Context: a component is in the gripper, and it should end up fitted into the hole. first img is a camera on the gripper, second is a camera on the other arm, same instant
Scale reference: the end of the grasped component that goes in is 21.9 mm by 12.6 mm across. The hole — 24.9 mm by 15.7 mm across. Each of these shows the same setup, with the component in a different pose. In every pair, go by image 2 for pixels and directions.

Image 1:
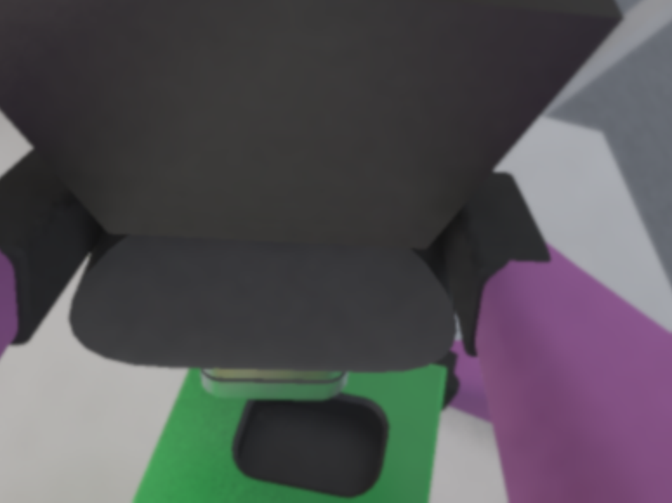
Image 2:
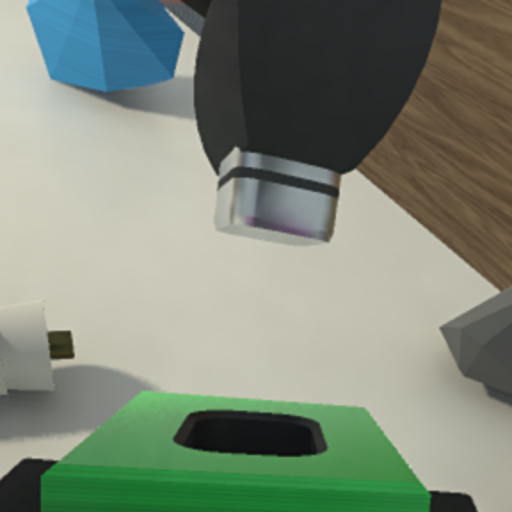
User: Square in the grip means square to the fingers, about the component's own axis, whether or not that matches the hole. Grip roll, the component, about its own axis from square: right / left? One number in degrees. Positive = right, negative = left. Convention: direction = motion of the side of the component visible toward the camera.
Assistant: 0
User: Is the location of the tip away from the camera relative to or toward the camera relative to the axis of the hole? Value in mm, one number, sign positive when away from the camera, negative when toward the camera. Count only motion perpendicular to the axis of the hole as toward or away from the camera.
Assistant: 6.4
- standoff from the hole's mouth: 24.3 mm

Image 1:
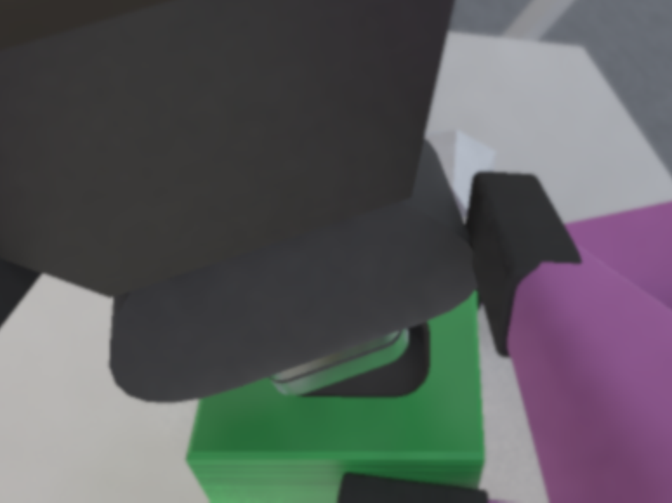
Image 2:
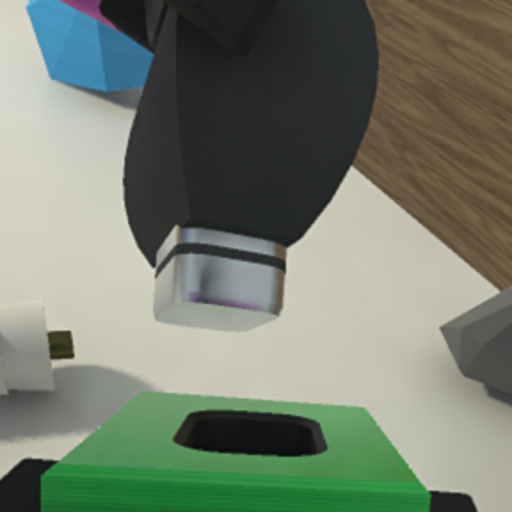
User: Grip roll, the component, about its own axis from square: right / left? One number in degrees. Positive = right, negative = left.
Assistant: 13
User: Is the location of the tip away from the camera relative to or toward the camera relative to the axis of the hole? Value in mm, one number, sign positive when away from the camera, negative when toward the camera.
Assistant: 1.8
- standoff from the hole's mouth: 13.4 mm

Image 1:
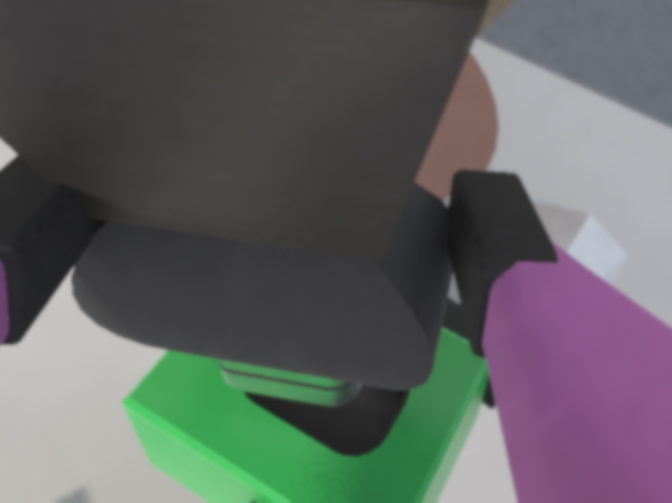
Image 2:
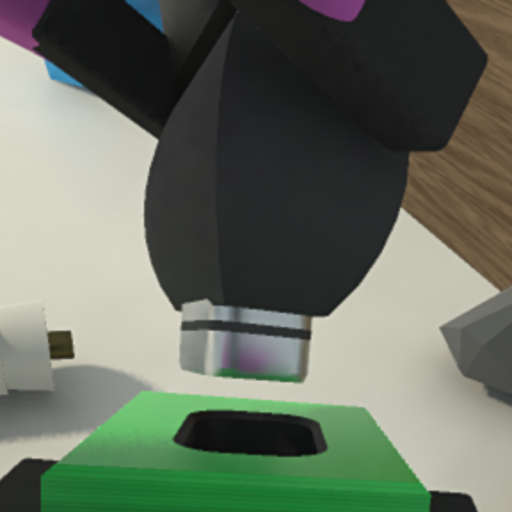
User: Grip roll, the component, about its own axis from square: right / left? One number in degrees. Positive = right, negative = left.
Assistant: -14
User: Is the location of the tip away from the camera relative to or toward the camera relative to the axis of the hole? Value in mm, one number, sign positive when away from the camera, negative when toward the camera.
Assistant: 3.3
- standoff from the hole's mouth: 6.3 mm

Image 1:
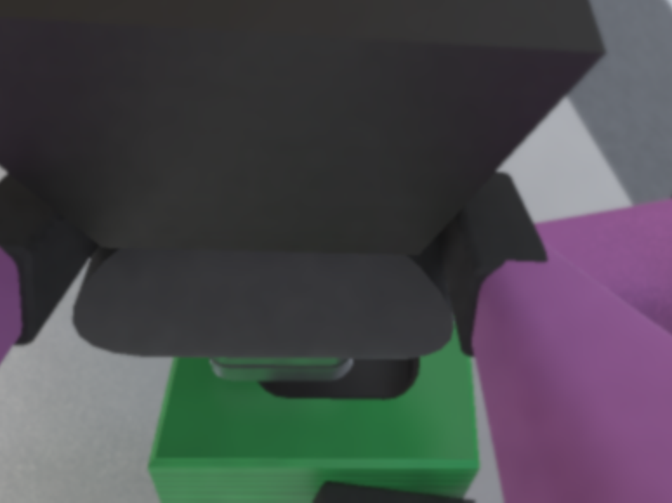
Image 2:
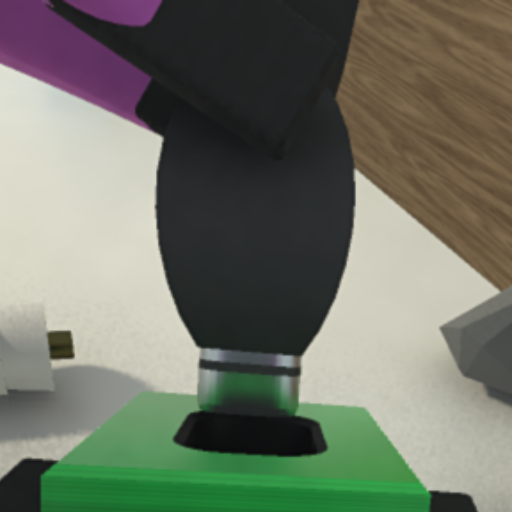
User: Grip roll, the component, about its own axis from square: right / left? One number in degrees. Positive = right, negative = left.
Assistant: 0
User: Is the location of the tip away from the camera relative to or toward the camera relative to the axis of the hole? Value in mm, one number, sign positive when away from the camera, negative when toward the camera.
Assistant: 8.6
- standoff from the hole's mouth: 1.8 mm

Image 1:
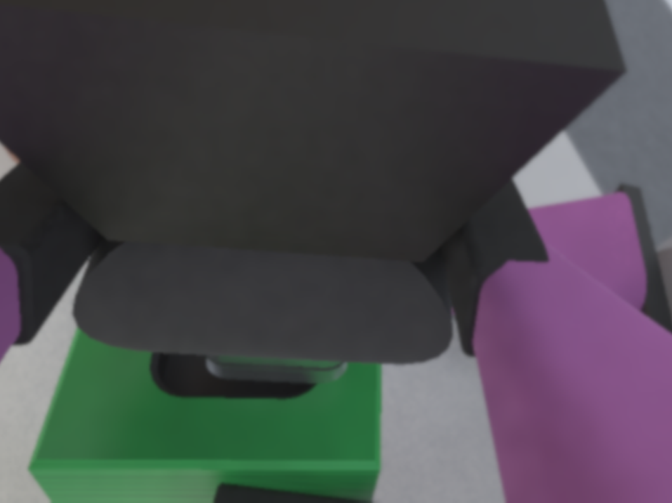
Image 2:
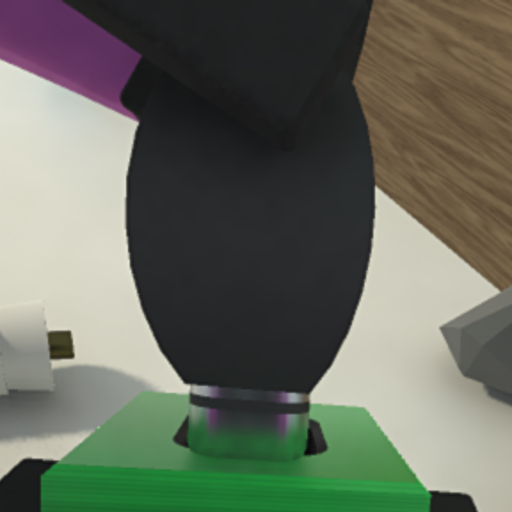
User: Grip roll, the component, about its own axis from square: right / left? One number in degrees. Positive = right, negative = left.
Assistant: -2
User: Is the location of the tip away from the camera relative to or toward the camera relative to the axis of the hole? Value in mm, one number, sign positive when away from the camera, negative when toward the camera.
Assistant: -5.9
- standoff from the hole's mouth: 0.2 mm
